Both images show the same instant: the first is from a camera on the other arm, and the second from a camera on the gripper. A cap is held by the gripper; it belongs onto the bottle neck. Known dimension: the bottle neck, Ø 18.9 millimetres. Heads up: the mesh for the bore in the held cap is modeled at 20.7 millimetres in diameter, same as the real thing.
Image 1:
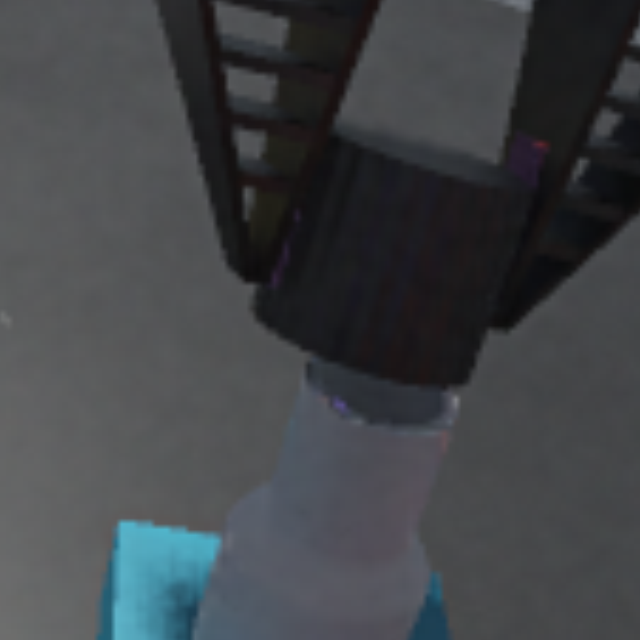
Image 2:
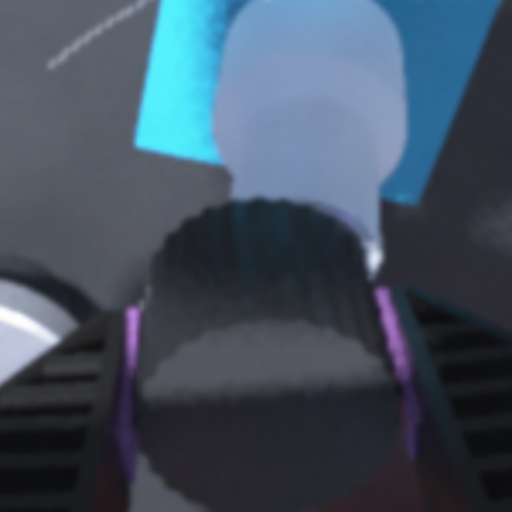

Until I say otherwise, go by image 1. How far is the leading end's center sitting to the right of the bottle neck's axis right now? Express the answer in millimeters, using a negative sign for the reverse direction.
-4.1
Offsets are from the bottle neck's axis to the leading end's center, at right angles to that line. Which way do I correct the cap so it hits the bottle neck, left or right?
right
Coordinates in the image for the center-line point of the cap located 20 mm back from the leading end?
(414, 175)
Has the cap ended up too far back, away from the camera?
No
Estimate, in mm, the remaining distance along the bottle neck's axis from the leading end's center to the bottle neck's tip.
6.3 mm
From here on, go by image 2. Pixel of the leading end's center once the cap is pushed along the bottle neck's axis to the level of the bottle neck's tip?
(261, 257)
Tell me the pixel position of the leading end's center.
(257, 295)
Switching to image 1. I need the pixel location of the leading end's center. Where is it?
(361, 340)
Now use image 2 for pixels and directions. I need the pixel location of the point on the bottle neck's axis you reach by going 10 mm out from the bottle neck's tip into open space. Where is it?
(298, 318)
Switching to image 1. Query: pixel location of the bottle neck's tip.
(383, 387)
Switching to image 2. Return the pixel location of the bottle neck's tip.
(301, 257)
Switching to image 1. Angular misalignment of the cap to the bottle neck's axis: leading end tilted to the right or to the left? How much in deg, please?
Left, 1°
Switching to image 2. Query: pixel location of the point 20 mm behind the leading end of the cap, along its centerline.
(267, 407)
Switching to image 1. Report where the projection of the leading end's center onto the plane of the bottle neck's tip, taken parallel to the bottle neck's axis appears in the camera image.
(346, 386)
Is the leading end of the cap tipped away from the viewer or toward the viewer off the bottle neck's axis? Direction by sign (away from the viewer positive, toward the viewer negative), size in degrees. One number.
-13
